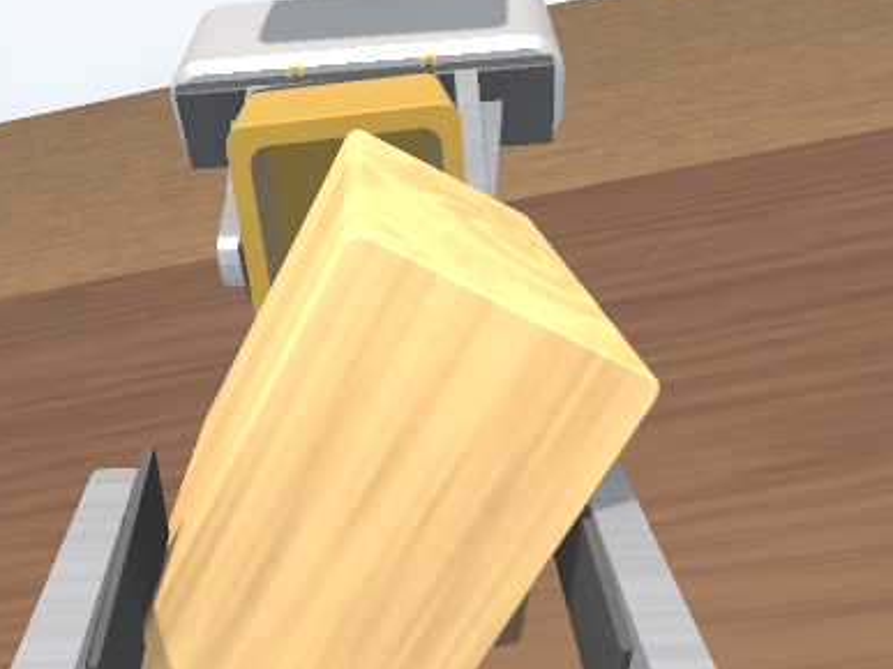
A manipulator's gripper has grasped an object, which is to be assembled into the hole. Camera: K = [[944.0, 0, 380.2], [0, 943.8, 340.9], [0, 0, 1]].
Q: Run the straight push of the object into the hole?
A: Not yet. Tilt the object's tail end 4 deg to the far side, pivoting on its leading end. Turn it 34 deg counterclockwise, as seen from its tail end. Move the object 5.3 mm to the far side. Then push it straight in.

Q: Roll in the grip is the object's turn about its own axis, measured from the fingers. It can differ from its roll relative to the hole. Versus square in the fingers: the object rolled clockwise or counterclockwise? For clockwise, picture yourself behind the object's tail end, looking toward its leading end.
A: clockwise

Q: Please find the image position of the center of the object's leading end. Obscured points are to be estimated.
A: (361,329)

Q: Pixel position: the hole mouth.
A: (362,290)

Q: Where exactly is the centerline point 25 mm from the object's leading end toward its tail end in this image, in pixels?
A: (362,390)

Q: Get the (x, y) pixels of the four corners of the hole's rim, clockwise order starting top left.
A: (247,148), (440,126), (463,415), (294,434)

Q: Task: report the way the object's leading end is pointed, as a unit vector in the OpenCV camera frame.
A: [-0.03, -0.34, 0.94]

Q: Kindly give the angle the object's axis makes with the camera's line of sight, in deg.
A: 19

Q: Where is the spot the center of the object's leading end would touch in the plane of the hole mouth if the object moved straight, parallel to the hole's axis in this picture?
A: (358,264)

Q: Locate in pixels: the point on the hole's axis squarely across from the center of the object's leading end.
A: (366,359)
